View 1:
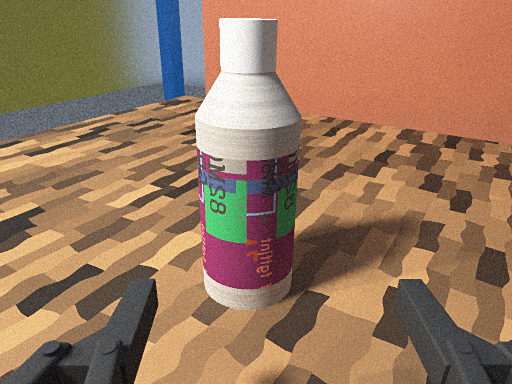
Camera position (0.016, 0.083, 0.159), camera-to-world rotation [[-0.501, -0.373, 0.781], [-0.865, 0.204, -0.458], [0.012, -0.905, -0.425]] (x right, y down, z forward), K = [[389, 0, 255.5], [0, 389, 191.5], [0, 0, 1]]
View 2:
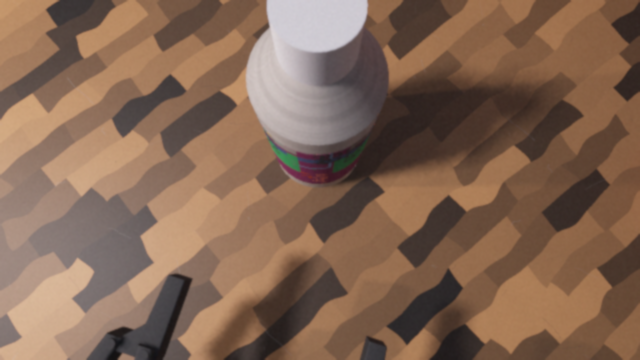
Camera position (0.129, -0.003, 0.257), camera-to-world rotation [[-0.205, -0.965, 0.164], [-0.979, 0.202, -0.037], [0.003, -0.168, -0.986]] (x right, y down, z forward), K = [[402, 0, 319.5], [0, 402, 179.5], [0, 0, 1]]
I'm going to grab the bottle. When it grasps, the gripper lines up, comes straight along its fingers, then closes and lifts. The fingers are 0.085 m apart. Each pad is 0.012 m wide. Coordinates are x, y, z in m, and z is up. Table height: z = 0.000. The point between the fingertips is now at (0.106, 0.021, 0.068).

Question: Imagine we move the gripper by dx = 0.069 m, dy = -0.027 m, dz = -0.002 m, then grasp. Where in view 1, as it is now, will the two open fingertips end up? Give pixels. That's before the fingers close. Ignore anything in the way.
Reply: (167, 203) and (328, 203)

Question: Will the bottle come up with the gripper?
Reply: No.

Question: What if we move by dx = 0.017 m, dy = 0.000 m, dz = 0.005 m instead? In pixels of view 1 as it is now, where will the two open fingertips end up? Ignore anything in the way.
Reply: (142, 257) and (364, 258)

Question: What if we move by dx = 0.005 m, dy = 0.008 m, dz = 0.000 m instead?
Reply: (130, 292) and (369, 292)

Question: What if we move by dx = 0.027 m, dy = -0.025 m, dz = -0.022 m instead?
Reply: (197, 279) and (380, 279)

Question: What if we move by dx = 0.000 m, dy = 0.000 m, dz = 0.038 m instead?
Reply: (143, 196) and (415, 197)

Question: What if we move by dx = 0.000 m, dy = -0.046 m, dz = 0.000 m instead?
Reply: (267, 256) and (474, 256)

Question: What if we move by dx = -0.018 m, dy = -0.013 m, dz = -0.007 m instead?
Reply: (212, 326) and (459, 326)

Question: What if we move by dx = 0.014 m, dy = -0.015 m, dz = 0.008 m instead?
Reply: (181, 243) and (398, 244)

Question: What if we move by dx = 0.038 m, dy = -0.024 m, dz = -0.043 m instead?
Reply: (189, 302) and (357, 302)
